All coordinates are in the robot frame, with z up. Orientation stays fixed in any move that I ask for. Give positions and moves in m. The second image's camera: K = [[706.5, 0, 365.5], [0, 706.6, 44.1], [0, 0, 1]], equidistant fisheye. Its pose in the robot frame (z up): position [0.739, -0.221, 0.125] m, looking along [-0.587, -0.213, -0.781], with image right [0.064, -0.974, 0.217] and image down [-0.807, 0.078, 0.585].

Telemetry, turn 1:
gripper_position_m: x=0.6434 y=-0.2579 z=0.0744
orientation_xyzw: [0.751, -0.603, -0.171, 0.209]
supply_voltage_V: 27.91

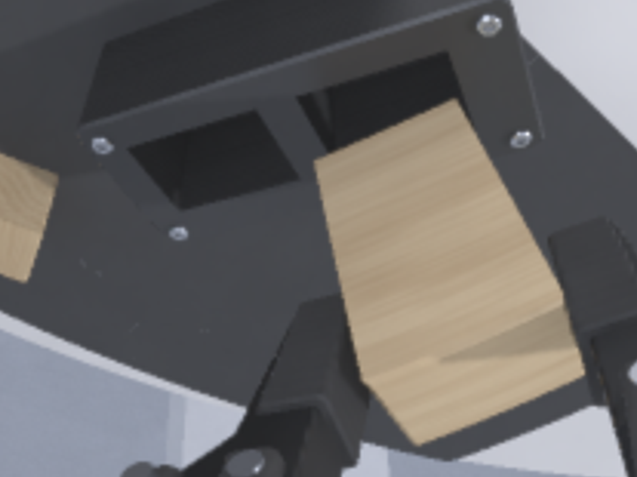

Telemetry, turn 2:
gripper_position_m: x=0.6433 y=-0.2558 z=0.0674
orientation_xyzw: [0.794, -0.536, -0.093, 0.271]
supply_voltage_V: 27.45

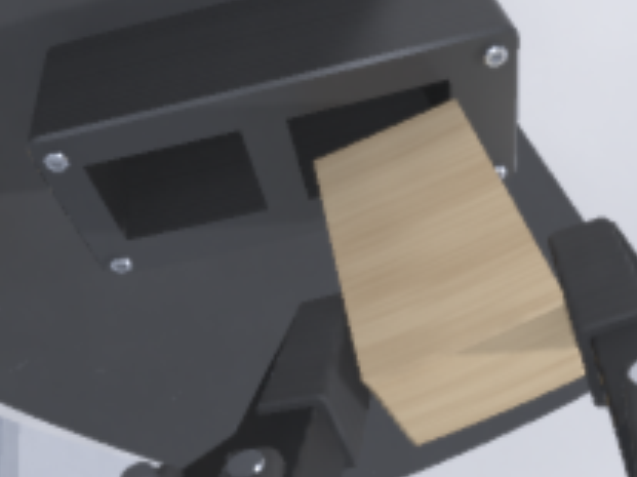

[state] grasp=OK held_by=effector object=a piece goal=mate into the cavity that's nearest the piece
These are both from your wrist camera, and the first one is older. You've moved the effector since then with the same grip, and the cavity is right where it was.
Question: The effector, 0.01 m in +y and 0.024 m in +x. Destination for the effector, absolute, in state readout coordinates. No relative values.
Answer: x=0.6673 y=-0.2458 z=0.0674
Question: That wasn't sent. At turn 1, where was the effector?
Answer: x=0.6434 y=-0.2579 z=0.0744
